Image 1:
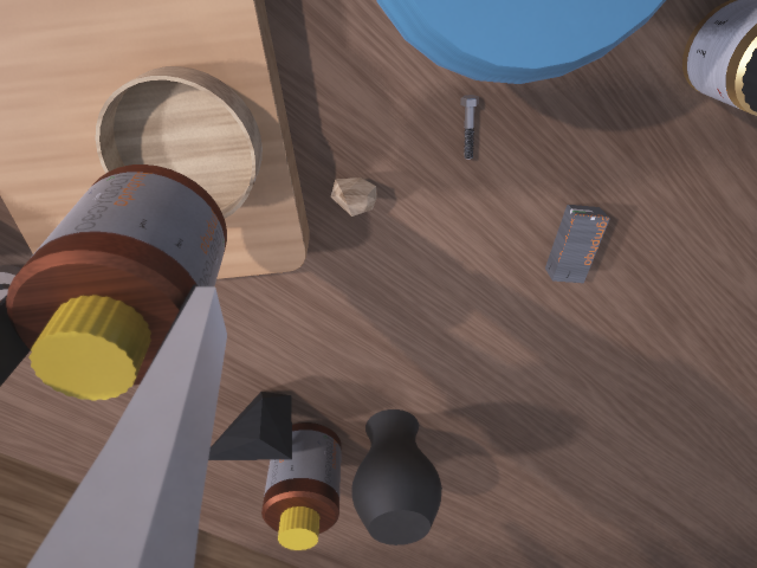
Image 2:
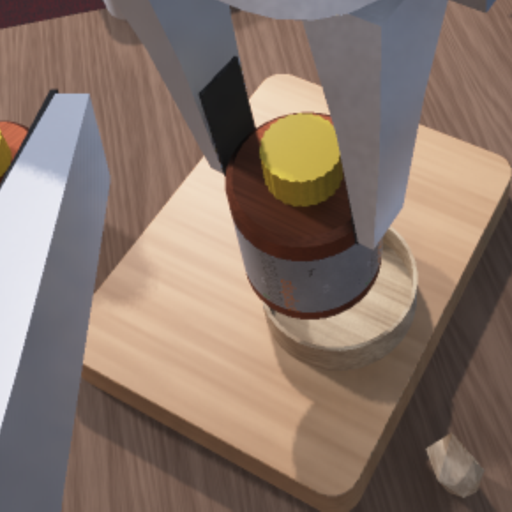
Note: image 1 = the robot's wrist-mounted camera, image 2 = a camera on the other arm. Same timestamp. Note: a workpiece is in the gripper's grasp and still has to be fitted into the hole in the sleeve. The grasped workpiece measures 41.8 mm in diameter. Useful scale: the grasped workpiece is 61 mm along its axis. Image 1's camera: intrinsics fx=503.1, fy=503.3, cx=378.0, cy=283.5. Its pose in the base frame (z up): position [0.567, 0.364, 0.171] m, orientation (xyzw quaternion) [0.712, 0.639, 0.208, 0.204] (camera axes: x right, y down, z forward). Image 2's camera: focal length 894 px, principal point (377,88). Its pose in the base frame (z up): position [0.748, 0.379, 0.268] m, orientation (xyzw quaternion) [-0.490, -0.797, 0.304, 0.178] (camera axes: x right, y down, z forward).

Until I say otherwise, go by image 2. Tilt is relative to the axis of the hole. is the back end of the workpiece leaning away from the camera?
no

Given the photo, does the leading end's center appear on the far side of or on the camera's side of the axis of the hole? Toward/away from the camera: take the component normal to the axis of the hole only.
camera's side

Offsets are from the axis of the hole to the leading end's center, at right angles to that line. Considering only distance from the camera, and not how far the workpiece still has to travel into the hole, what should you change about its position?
Move it farther from the camera

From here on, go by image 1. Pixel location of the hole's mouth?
(177,157)

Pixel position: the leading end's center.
(159,225)

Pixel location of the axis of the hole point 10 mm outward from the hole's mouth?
(168,168)

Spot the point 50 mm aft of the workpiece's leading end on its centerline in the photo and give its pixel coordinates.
(102,332)

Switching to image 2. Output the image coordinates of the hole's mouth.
(338,276)

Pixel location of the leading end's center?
(313,257)

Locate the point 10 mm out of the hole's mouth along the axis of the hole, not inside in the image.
(336,260)

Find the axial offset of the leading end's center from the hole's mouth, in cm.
2.9 cm

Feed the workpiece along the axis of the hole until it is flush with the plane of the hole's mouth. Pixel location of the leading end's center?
(319,302)

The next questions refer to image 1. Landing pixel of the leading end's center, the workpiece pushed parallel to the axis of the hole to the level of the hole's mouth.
(185,188)
